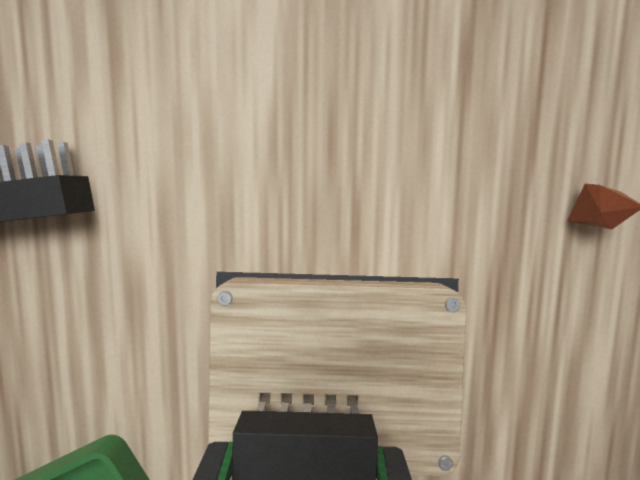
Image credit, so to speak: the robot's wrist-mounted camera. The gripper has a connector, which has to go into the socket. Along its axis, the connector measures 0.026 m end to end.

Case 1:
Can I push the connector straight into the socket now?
Yes. It's lined up and straight, so guide it straight in.
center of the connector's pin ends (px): (307, 418)
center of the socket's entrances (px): (308, 410)
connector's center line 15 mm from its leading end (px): (306, 442)
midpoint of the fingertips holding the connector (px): (305, 449)
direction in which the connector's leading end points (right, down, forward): [0.00, -0.04, 1.00]
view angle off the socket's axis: 26°
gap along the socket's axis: 0.60 cm
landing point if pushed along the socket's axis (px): (308, 409)
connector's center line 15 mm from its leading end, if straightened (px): (306, 442)
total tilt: 0°
